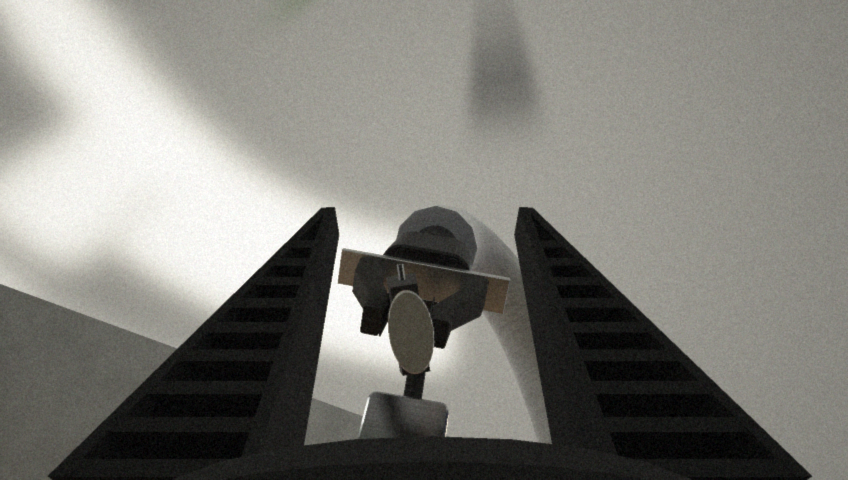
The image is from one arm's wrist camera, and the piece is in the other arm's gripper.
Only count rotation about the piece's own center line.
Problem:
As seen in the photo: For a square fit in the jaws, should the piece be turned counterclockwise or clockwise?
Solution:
clockwise
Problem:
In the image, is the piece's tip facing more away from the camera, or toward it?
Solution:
toward
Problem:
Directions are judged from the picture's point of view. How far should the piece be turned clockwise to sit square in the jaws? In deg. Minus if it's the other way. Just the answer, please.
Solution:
19
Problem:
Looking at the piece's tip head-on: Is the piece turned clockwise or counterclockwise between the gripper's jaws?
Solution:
counterclockwise
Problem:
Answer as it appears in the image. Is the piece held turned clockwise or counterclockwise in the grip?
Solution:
counterclockwise
